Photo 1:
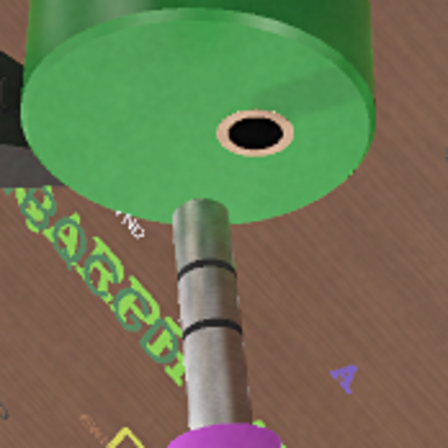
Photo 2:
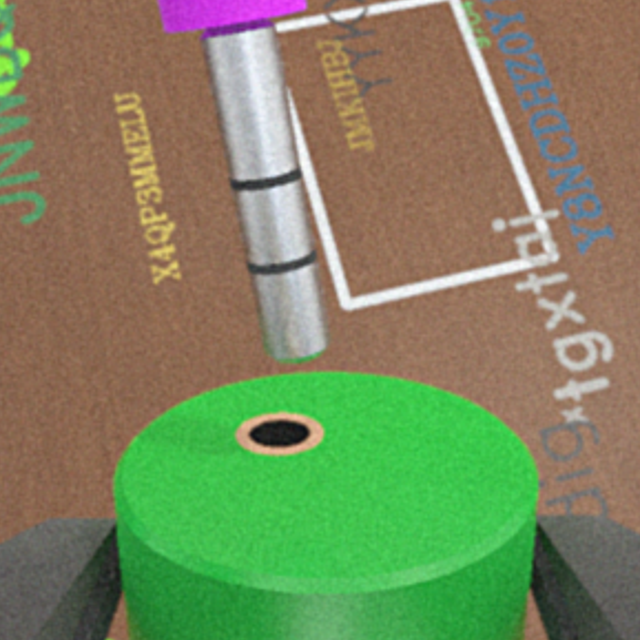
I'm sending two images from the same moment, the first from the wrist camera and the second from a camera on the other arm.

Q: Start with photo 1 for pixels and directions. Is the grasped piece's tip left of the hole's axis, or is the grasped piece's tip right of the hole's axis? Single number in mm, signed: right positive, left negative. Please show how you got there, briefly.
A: Tip at (200, 210), hole at (255, 133)
Gap along the axis ≈ 11.7 mm
Pushed straight in, it lands at (201, 122)
Its miss has a component of 53.9 px left
Scale that way ≈ 8.57 px/mm
Offset = 53.9 / 8.57 = 6.3 mm
Final answer: -6.3
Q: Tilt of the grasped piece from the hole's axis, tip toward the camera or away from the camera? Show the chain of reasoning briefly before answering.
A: If it were straight, the grasped piece would be seen about 59° from end-on
It's seen about 51° from end-on
Its back end leans 59 - 51 = 8° toward the camera, so its tip points away from the camera
Final answer: Away
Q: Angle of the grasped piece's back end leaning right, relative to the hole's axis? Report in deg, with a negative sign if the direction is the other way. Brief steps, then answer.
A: Tip at (200, 210)
20 mm back along its center line: (215, 363)
If it were straight, that would be at (197, 375)
The difference has a component of 18.0 px right
At about 9.6 px/mm, that's 18.0 / 9.6 = 1.9 mm
Its back end leans asin(1.9 / 20) = 5° that way, so its tip points left
Final answer: +5
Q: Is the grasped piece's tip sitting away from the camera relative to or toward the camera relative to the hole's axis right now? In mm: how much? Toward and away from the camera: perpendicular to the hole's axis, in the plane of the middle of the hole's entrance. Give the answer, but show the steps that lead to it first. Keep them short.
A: Photo 1: tip at (200, 210), hole at (255, 133)
Photo 2: tip at (299, 353), hole at (279, 433)
Let g be the gap along the axis, d the offset away from photo 1's camera, and s the offset to the right in photo 1
s ≈ -6.3 mm
In photo 1 it looks 8.3 mm out along the axis: 0.82 g + 0.58 d + 0.02 s = 8.3
In photo 2 it looks 2.0 mm across the axis (right is positive): 0.82 d - 0.58 s = 2.0
Solving: g = 11.7 mm, d = -2.0 mm
Final answer: Toward, 2.0 mm
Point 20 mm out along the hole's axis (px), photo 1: (256, 285)
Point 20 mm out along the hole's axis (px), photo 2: (275, 249)
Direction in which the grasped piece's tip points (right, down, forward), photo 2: [0.15, 0.92, 0.37]
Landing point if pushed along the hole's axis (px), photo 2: (301, 462)
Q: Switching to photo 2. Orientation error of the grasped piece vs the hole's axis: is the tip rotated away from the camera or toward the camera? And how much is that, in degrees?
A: 0°
